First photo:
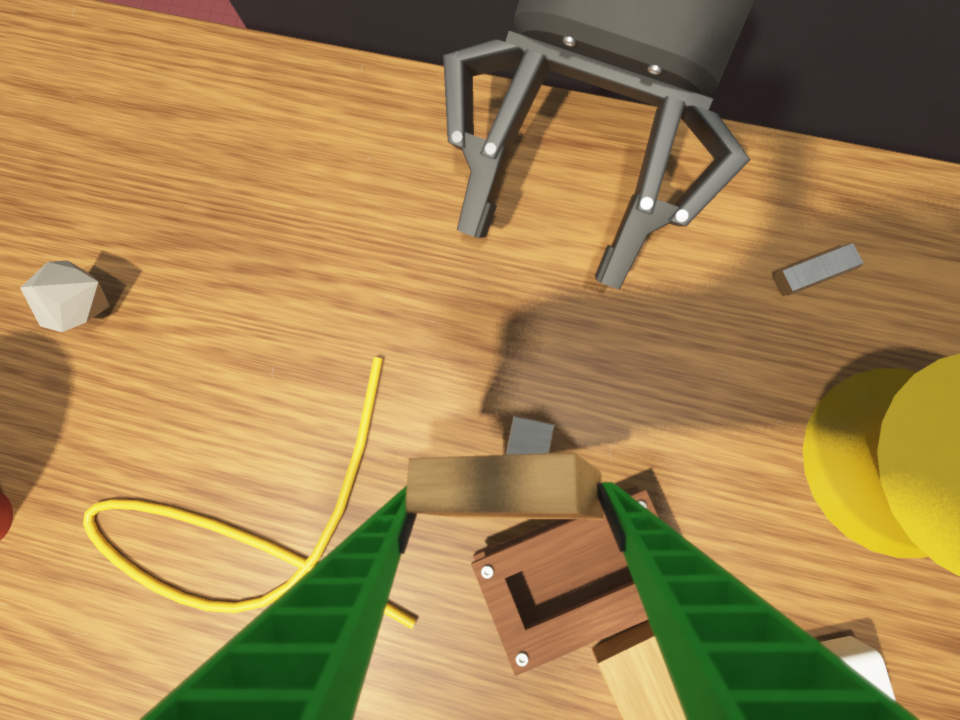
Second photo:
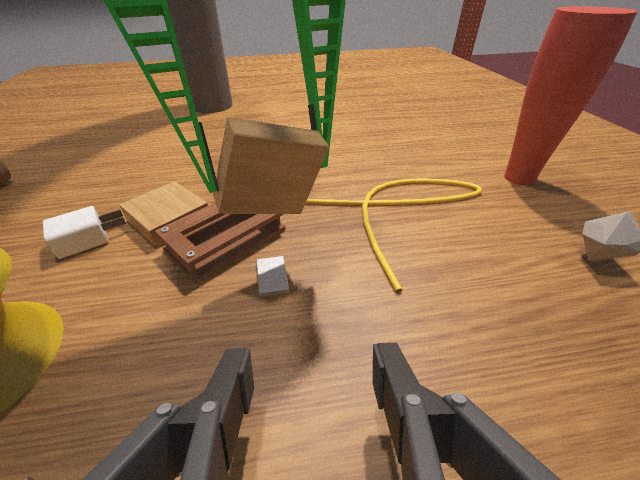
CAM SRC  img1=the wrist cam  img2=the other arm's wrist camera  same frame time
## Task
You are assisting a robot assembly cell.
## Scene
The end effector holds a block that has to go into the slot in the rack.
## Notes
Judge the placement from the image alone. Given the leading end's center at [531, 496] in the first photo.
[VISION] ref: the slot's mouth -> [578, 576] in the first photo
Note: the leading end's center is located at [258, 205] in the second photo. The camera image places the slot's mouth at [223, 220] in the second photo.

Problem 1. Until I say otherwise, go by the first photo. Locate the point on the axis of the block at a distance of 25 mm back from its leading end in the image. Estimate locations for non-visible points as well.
[512, 490]
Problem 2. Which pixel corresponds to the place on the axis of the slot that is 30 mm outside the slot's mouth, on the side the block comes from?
[589, 597]
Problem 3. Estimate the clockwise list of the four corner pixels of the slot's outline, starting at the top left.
[504, 578], [631, 524], [653, 575], [525, 630]
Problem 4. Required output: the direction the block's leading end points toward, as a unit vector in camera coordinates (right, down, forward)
[0.35, 0.30, 0.89]
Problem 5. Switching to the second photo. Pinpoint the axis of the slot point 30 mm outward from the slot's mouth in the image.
[215, 187]
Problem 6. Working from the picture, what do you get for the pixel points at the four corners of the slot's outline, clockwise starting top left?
[180, 232], [246, 199], [264, 210], [196, 246]
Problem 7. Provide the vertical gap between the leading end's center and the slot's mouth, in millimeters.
32
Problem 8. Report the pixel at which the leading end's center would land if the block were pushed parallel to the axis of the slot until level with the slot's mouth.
[264, 243]
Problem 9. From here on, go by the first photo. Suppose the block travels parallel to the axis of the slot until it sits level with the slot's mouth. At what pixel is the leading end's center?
[528, 488]
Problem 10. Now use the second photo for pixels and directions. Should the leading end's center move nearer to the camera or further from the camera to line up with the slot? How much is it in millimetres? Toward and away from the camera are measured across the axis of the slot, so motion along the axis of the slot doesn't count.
35 mm further
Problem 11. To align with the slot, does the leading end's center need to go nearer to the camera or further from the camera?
further
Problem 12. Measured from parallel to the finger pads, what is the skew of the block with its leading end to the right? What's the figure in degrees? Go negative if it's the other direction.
-18
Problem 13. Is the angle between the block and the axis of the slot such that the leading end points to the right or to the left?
left
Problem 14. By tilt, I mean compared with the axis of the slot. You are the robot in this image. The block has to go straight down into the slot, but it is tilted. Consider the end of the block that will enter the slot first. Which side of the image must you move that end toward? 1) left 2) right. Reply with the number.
2
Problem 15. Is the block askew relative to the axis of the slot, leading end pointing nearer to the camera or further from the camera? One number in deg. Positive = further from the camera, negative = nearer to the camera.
8
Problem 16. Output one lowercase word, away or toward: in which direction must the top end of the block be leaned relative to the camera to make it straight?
away
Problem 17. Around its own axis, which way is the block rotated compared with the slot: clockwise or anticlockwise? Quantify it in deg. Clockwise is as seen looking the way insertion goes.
22° clockwise
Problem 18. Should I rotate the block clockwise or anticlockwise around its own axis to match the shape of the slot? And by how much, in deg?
22° anticlockwise
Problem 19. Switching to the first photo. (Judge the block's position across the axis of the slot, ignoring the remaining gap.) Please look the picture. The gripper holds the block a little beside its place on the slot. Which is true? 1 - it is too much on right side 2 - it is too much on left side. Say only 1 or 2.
2
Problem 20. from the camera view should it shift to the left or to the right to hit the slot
to the right
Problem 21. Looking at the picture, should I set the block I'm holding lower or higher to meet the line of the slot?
lower
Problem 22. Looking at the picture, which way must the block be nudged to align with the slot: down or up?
Down
